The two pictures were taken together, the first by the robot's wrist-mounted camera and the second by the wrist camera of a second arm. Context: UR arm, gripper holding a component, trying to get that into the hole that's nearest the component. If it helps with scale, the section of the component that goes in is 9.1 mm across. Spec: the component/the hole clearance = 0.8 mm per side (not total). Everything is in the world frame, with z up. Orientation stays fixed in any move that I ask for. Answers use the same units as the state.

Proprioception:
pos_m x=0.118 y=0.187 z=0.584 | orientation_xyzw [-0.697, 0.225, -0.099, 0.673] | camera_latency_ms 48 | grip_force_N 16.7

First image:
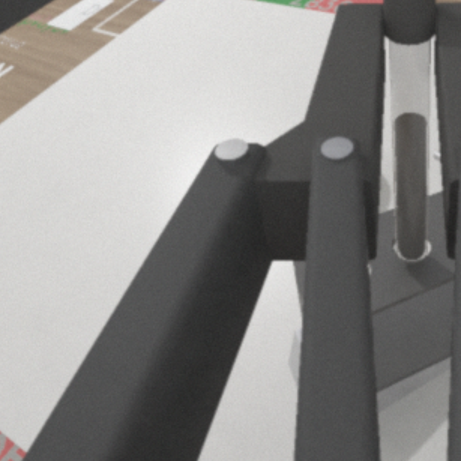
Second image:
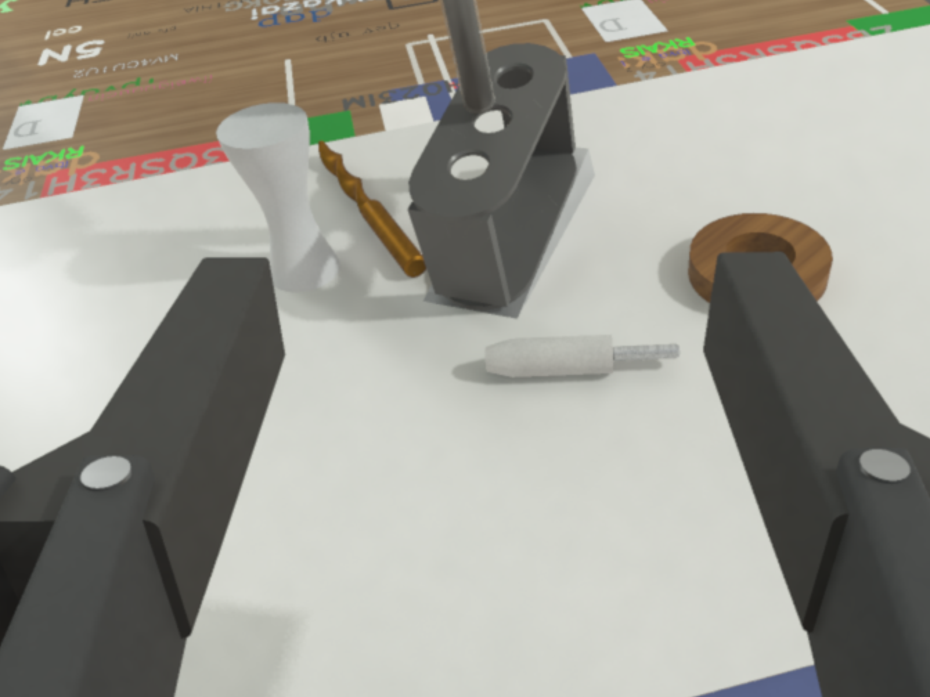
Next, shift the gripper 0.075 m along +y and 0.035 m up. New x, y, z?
x=0.118 y=0.262 z=0.619
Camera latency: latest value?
48 ms
